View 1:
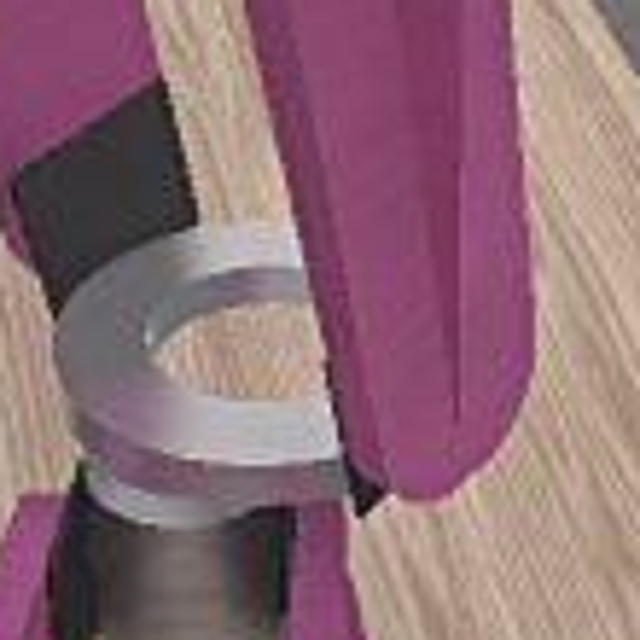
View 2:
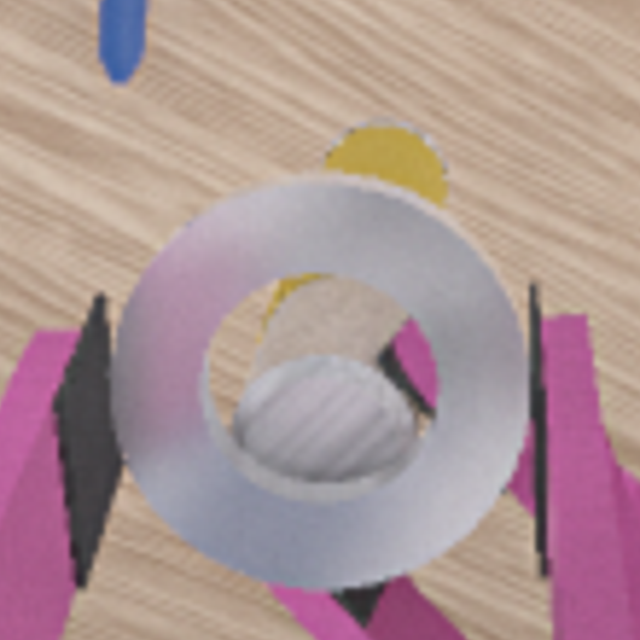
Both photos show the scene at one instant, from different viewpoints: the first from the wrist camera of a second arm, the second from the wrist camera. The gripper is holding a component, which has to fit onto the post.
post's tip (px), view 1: [186, 442]
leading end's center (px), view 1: [269, 369]
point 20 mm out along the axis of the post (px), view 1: [176, 281]
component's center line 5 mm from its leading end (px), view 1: [267, 330]
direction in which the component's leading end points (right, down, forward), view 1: [0.00, 0.88, 0.47]
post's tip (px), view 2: [321, 453]
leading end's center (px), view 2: [324, 372]
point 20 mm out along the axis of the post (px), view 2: [303, 532]
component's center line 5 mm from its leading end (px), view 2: [319, 388]
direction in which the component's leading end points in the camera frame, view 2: [0.01, -0.12, 0.99]
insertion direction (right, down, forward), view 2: [0.00, -0.13, 0.99]
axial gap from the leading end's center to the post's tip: 4 mm
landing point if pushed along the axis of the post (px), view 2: [327, 359]
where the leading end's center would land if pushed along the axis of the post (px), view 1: [270, 399]

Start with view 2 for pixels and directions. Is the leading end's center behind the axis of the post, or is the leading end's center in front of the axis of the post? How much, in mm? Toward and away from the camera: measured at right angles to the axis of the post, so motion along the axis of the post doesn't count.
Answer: in front, 11 mm

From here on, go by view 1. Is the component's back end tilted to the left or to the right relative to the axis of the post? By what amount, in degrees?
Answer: right, 0.3°

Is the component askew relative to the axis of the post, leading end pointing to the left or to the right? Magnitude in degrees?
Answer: left, 0.3°
